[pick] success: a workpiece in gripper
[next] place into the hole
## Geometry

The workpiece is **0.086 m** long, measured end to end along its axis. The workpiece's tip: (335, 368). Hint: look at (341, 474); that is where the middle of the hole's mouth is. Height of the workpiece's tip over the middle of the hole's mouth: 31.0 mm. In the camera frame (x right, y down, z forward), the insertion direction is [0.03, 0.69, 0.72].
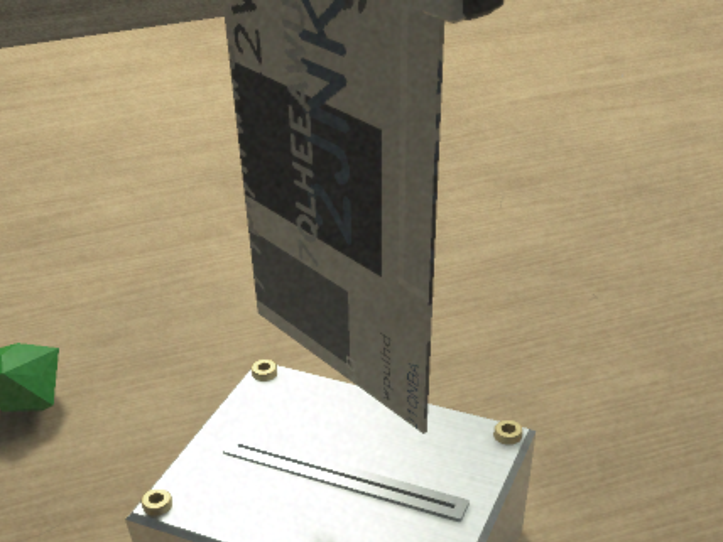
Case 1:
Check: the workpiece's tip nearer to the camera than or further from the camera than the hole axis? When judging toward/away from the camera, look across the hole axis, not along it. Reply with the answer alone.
Nearer
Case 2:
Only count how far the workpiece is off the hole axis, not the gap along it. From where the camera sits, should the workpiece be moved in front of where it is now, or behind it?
behind
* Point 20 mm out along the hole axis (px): (336, 406)
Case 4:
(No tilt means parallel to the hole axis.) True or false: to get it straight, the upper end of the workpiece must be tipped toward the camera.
True
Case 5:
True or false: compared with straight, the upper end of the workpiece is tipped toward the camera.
False
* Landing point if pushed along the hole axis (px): (343, 478)
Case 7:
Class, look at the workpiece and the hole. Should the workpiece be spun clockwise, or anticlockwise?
anticlockwise
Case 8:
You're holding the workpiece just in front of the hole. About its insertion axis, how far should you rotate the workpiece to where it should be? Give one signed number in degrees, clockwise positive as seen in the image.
-27°
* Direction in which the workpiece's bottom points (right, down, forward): [0.01, 0.72, 0.69]
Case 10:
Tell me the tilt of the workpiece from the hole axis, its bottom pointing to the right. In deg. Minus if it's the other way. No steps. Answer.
-1
